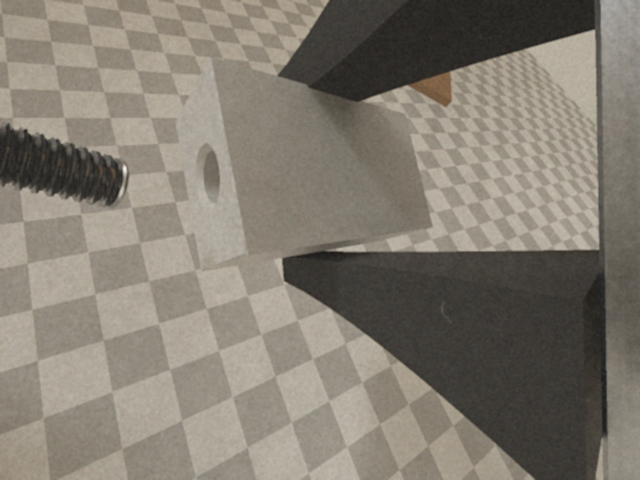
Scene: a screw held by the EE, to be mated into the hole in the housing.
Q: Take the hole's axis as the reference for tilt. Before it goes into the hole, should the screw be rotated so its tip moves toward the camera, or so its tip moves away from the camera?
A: It should be rotated so its tip moves toward the camera.

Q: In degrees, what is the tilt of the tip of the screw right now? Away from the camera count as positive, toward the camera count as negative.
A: +13°

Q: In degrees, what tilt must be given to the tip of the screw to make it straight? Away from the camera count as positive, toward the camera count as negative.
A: -13°

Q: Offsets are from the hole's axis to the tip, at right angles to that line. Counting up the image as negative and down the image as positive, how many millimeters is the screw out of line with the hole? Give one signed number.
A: +1 mm

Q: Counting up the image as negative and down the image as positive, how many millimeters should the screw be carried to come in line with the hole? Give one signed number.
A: -1 mm

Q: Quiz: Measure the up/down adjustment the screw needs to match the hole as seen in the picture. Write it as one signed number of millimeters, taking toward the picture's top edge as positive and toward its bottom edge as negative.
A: +1 mm

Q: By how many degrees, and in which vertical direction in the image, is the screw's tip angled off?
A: 16° down

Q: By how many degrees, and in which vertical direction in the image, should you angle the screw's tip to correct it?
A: 16° up

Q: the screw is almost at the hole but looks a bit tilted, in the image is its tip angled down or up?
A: its tip is angled down.

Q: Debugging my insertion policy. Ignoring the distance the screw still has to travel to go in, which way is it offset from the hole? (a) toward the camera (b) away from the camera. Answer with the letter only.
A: b

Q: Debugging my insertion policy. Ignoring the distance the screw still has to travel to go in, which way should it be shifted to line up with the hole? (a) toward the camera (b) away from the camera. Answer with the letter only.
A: a
